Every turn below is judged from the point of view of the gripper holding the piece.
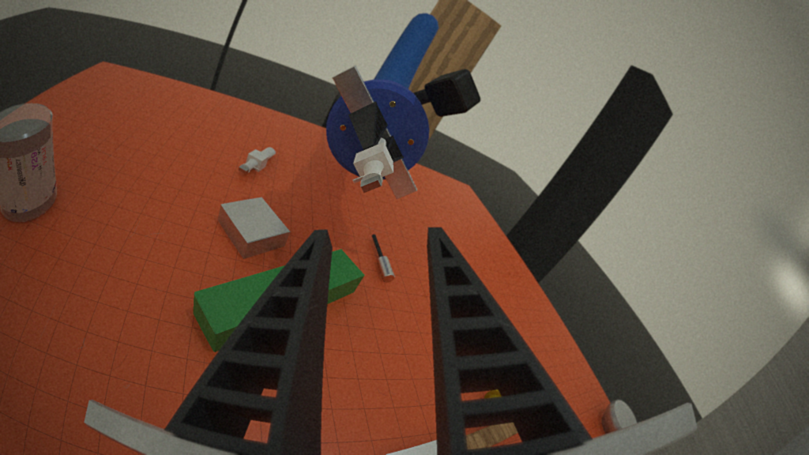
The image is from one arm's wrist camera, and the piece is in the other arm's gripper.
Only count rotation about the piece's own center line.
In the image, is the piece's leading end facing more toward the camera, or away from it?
toward
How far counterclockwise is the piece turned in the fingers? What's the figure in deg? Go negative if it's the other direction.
2.3
